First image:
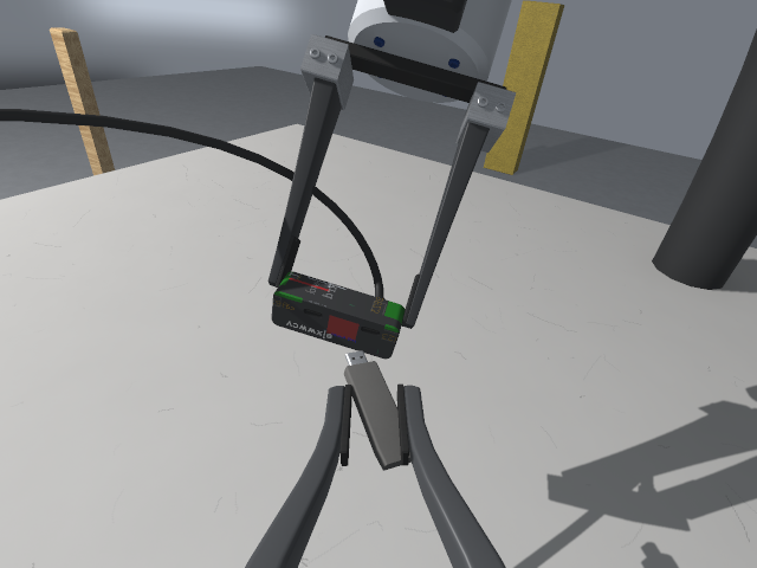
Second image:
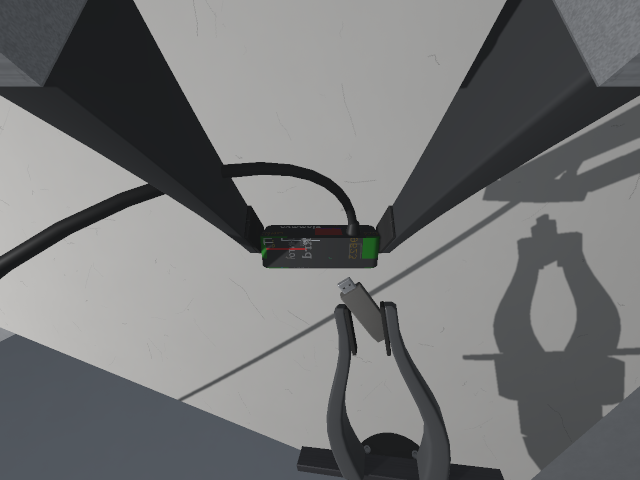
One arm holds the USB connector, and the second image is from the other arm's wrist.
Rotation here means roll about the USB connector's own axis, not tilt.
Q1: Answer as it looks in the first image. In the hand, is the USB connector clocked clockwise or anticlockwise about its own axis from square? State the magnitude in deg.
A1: clockwise, 14.5°
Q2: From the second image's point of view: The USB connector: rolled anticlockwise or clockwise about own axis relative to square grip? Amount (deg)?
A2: anticlockwise, 14.5°
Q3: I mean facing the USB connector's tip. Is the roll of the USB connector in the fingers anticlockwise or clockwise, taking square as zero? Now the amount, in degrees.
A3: anticlockwise, 14.5°
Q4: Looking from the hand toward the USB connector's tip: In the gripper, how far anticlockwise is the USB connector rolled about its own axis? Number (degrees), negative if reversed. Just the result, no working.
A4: -14.5
